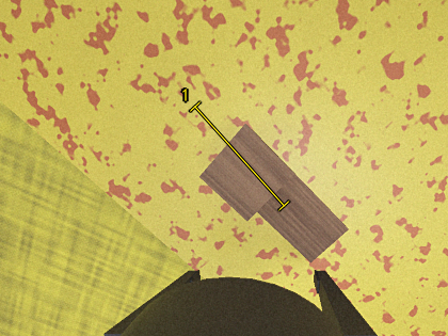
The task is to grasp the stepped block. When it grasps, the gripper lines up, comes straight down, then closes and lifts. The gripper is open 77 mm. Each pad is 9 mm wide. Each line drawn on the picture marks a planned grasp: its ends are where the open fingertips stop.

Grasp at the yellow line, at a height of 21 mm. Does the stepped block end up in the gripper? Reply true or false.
true
